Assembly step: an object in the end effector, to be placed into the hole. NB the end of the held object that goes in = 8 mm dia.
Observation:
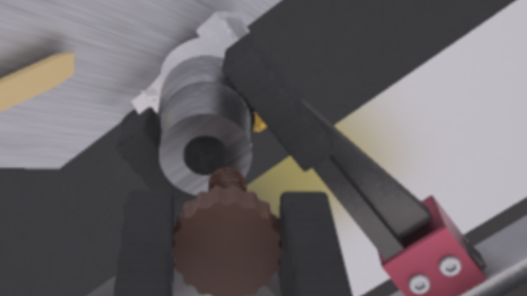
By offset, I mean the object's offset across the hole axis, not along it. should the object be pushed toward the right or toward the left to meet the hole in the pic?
toward the left

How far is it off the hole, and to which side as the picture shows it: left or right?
4 mm to the right

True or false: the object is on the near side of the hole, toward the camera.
False

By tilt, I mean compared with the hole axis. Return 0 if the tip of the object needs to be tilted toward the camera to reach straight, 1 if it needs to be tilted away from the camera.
0
